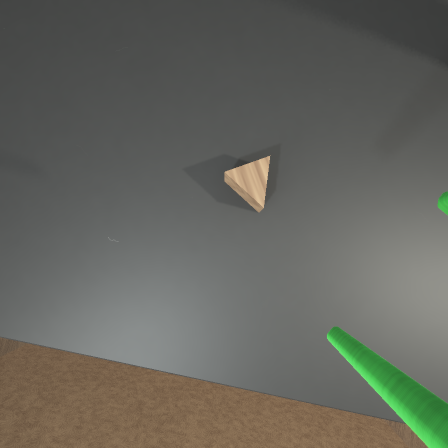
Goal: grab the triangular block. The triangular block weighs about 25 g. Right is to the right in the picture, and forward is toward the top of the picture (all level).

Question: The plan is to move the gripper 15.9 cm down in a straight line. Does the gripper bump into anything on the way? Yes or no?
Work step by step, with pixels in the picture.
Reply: Path of the gripper's tip: [401, 277] to [293, 258]
Height above the table: 20.3 cm to 4.4 cm
Nothing is in the way.
Answer: No
